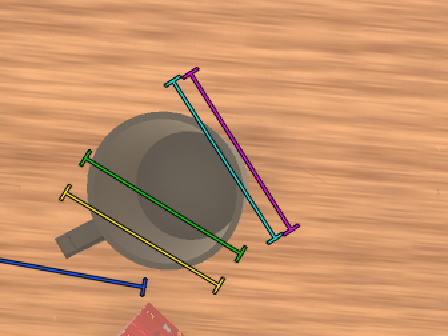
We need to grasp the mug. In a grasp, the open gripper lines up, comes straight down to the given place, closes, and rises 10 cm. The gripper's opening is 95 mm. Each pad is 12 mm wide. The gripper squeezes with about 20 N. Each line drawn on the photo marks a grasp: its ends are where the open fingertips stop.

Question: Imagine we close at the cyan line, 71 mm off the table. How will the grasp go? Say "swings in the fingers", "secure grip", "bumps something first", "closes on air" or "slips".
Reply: slips
